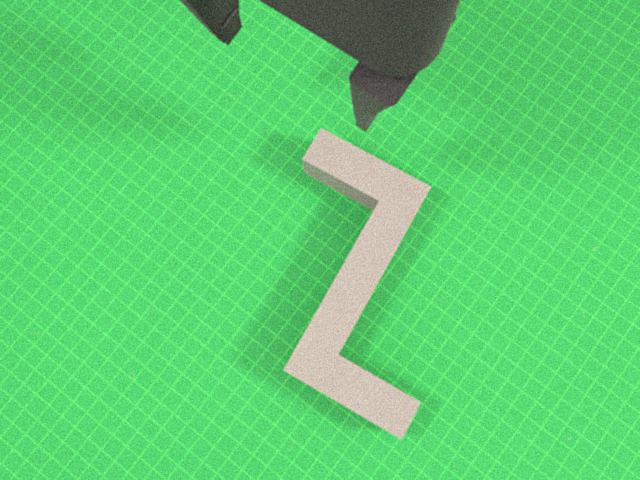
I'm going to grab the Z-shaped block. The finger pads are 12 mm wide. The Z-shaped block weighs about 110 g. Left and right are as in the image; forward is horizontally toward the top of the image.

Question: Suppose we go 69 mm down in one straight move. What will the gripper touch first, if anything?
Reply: The Z-shaped block
